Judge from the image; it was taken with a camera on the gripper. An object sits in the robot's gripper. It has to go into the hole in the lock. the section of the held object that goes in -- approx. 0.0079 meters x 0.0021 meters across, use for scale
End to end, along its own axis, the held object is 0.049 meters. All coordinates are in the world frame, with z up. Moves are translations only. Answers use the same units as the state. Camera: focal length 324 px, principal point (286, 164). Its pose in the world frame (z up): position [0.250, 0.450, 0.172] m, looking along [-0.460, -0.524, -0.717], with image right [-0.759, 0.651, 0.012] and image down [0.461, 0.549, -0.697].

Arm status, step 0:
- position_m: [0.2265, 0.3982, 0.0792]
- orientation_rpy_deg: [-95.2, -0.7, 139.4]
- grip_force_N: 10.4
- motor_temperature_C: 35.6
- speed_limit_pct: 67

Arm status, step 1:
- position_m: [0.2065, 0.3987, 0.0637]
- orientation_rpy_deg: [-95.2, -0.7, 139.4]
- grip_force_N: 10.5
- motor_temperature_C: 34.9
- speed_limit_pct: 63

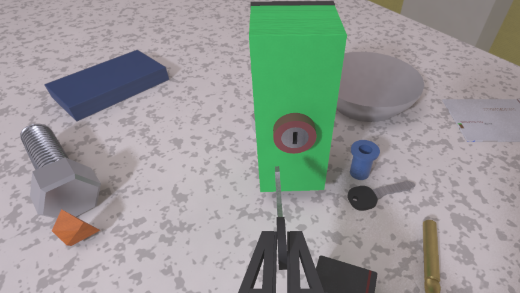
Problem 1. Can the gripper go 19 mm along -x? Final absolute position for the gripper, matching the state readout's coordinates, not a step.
[0.1875, 0.3987, 0.0637]
